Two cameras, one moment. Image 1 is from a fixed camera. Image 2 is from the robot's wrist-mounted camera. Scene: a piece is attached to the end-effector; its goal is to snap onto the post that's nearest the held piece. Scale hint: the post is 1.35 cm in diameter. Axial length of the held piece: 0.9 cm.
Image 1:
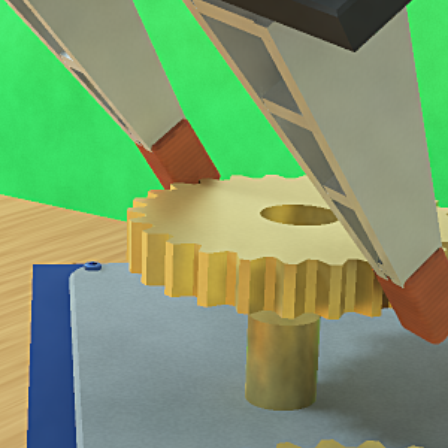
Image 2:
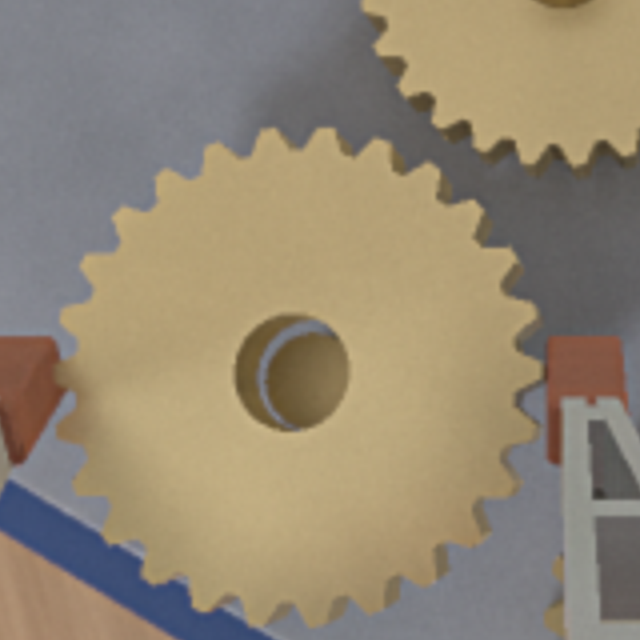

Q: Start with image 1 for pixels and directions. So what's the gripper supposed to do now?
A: Move the piece 2.0 mm left and 2.4 mm to the far side. Then push it straight on.
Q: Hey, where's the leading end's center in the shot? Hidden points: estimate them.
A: (297, 263)
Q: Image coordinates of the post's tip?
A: (284, 313)
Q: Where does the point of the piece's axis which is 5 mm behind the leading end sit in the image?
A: (299, 237)
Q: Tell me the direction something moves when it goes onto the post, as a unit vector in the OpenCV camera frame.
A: [-0.07, 0.95, 0.29]
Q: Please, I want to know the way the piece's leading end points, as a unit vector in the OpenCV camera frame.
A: [-0.07, 0.95, 0.29]
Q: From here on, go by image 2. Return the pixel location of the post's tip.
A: (312, 381)
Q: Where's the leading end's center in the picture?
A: (312, 376)
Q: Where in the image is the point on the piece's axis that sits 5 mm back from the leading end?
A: (301, 374)
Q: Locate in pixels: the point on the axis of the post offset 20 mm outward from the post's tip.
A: (265, 372)
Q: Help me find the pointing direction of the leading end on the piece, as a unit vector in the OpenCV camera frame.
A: [0.10, 0.10, 0.99]
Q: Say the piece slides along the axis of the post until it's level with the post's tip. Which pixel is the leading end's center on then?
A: (334, 380)
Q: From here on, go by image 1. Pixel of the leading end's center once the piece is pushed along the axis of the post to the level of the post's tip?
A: (295, 318)
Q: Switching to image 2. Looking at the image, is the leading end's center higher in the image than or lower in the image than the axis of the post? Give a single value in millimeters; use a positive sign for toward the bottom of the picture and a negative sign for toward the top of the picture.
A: -0.6
